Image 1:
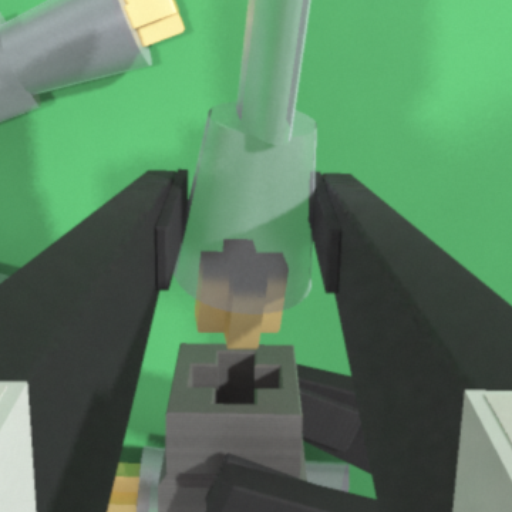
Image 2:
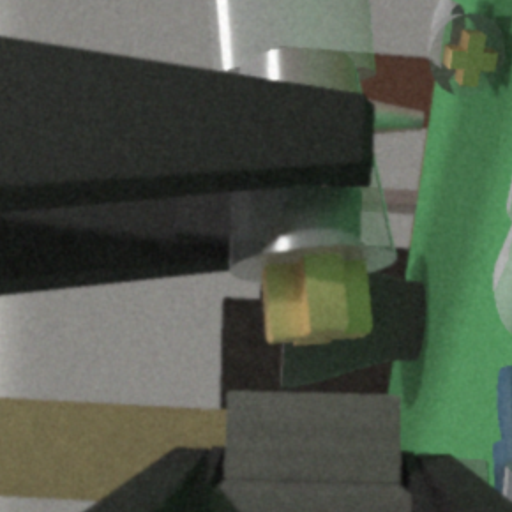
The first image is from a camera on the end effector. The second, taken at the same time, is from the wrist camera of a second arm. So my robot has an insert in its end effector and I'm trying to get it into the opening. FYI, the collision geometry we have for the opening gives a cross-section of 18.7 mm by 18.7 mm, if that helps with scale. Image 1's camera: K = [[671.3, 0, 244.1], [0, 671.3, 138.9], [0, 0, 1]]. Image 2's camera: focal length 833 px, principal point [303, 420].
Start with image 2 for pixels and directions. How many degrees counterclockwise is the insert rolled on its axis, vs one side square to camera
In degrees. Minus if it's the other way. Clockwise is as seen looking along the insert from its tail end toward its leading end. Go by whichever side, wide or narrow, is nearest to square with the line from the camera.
11
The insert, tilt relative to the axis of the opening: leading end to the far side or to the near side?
far side
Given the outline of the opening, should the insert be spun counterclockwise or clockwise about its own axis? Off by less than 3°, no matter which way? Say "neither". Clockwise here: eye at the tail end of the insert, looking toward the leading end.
clockwise
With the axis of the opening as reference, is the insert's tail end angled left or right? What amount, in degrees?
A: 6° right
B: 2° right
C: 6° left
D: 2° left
C
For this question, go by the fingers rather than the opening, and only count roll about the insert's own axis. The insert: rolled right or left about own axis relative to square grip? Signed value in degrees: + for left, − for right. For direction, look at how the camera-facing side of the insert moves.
-10
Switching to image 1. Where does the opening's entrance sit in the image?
[235, 375]
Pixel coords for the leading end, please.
[236, 324]
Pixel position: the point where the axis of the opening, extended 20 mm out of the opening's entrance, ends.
[236, 287]
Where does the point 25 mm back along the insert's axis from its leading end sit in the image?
[250, 215]
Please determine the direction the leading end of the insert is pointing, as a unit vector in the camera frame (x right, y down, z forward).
[-0.11, 0.94, 0.33]
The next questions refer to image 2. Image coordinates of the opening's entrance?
[313, 405]
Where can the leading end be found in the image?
[319, 337]
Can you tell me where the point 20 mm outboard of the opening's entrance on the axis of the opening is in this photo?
[316, 288]
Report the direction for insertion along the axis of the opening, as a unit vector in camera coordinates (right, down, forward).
[-0.03, 0.99, -0.13]
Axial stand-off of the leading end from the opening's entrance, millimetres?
11.5 mm
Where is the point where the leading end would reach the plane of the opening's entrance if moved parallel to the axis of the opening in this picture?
[317, 405]
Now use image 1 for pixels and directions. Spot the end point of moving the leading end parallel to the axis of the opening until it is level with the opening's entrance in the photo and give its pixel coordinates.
[235, 373]
